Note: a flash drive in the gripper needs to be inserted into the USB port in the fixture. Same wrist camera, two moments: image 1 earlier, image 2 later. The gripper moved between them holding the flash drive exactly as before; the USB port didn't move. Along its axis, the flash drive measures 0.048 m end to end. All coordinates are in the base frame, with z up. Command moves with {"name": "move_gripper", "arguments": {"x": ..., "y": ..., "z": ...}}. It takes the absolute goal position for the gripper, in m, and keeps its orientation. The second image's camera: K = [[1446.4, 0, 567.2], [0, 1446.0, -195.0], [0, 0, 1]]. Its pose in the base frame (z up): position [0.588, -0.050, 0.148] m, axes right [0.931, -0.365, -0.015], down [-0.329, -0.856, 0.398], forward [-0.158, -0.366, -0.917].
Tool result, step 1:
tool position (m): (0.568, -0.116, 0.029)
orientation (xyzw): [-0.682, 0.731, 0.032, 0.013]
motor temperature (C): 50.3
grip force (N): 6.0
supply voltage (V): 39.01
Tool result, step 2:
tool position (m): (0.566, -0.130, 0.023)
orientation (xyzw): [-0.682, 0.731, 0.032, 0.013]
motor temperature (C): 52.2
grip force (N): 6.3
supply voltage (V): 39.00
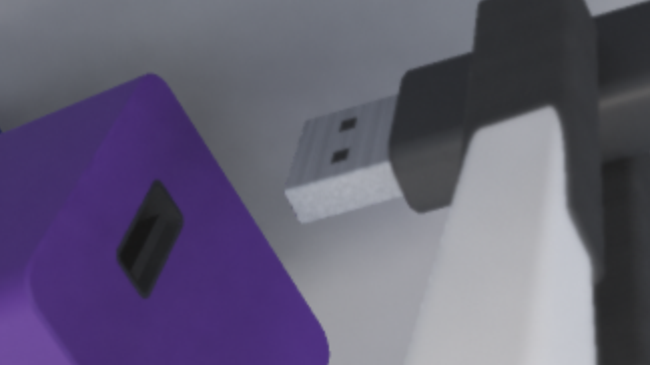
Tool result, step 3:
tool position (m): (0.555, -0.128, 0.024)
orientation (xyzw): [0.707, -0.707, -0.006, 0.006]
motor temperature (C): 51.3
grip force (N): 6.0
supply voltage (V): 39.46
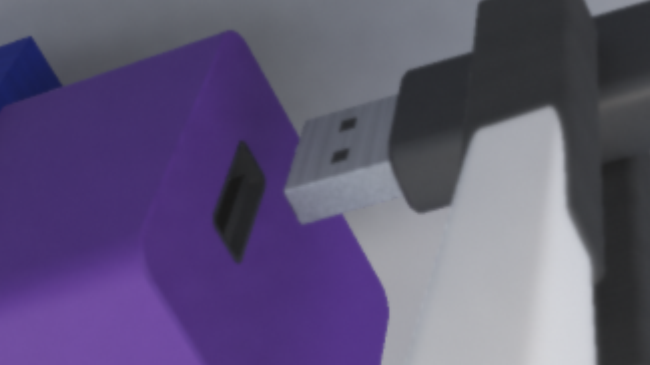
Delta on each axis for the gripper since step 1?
(-0.013, -0.012, -0.005)
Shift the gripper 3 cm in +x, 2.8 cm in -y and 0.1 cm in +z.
{"name": "move_gripper", "arguments": {"x": 0.585, "y": -0.156, "z": 0.025}}
